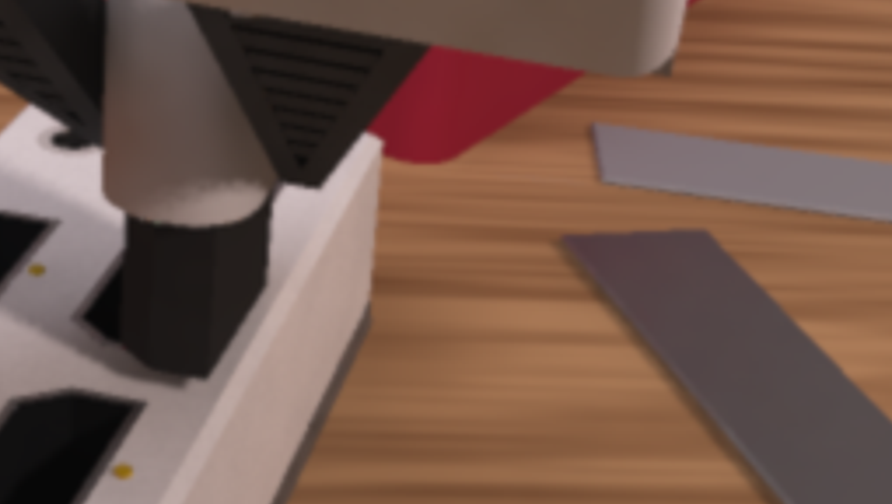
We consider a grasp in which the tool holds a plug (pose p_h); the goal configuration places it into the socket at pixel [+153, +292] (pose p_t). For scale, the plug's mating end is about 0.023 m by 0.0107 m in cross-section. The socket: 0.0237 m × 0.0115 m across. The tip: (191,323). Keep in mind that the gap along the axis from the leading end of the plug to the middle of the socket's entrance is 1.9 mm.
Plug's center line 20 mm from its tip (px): (200,153)
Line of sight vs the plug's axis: 61.8°
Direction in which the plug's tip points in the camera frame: [-0.05, 0.90, 0.44]
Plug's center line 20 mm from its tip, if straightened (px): (197,156)
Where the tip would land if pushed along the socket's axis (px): (190,338)
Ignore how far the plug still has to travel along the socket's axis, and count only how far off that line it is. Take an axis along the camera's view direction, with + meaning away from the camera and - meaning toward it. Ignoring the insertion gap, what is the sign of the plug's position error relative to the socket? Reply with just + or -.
-
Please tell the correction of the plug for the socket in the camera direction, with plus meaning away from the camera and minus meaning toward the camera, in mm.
+10 mm
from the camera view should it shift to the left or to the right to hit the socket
to the left
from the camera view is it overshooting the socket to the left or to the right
to the right
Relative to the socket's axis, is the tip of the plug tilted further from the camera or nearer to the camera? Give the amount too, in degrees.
2.0° nearer
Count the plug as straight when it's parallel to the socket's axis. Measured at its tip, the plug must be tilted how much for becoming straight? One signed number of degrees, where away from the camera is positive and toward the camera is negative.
+2.0°
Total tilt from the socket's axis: 2.2°
